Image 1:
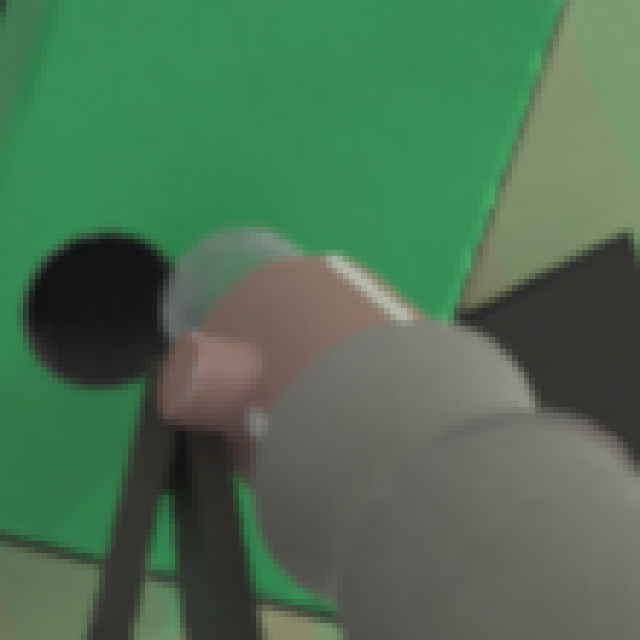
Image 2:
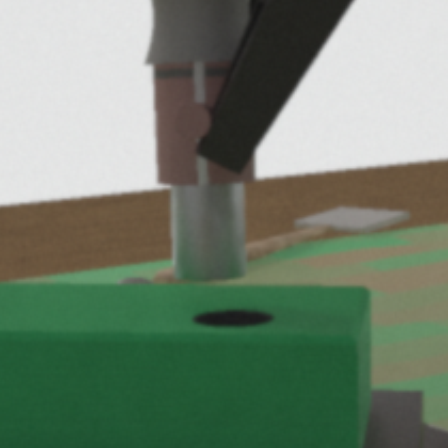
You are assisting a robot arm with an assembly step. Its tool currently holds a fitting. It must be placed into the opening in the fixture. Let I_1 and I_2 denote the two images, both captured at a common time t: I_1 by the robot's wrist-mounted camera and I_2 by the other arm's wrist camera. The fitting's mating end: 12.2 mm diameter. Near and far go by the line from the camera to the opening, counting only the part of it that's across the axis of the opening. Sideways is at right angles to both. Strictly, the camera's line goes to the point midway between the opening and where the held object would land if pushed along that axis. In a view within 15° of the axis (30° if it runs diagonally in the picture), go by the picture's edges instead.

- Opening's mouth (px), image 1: [104, 311]
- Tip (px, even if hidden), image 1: [237, 302]
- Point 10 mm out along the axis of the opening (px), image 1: [123, 351]
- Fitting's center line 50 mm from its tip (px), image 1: [490, 564]
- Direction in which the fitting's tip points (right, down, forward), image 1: [-0.10, -0.28, 0.95]
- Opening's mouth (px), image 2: [233, 318]
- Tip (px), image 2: [210, 277]
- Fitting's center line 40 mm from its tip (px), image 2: [201, 35]
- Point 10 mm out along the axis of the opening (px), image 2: [231, 257]
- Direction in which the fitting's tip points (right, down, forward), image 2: [0.03, 0.99, 0.11]
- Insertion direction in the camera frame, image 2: [0.02, 0.98, 0.20]
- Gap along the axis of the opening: 5.1 mm
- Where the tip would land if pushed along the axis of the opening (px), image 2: [210, 306]
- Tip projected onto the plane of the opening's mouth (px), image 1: [224, 283]
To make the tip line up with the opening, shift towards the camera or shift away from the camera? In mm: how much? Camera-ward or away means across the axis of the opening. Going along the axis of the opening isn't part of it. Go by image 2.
Towards, 9.2 mm
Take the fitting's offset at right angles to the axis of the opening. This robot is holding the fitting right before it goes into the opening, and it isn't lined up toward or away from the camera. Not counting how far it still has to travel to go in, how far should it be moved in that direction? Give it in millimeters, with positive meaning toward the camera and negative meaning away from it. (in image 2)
+9.2 mm
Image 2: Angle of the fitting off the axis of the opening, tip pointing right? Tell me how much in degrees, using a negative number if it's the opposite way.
1
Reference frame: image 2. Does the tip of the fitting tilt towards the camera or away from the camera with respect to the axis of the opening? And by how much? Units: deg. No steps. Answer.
Towards, 5 degrees
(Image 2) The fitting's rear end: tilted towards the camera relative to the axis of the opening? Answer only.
No
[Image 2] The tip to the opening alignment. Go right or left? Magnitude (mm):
Right, 3.6 mm
